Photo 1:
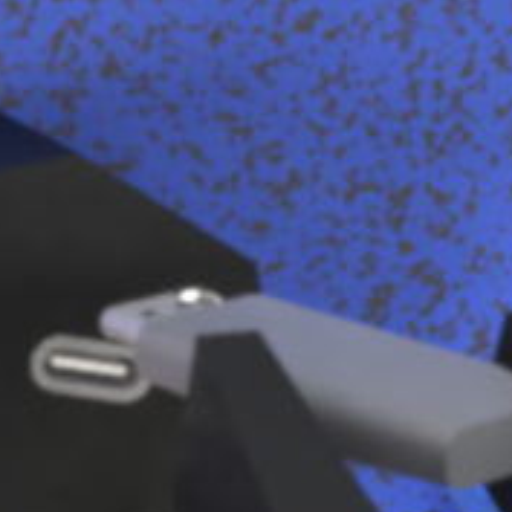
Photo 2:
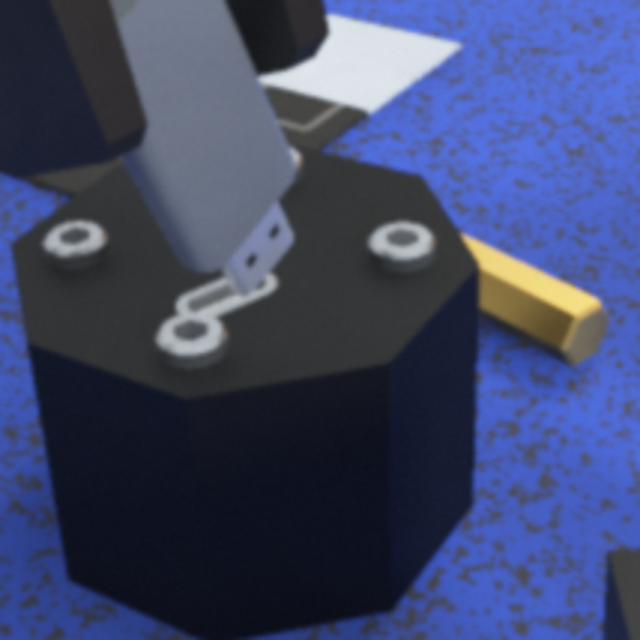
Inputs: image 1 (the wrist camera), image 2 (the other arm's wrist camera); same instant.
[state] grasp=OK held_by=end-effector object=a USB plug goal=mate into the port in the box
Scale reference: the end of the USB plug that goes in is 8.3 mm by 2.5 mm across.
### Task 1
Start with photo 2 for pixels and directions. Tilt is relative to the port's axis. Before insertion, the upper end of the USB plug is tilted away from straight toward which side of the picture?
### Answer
Left
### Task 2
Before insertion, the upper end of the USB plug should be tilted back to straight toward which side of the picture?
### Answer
Right
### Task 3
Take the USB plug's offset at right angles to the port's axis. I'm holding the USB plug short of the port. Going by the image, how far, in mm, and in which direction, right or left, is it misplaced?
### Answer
3.7 mm, right
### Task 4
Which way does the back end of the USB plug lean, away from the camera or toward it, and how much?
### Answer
Toward the camera, 15 degrees.
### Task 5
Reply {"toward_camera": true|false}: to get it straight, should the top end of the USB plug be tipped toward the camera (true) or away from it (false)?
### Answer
{"toward_camera": false}
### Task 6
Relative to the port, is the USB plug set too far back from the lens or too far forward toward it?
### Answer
Too far forward toward the lens, 6.1 mm.
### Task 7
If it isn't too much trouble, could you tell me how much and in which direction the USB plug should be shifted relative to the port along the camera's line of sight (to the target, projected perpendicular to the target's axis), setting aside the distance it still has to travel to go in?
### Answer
6.1 mm away from the camera
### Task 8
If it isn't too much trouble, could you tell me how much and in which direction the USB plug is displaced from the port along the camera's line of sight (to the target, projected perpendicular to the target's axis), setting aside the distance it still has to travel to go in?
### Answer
6.1 mm toward the camera
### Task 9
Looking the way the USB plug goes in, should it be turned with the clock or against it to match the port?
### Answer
With it
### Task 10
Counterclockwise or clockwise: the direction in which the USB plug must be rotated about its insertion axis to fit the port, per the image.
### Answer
clockwise
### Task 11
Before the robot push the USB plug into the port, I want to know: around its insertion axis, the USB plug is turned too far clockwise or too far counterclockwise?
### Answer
Too far counterclockwise
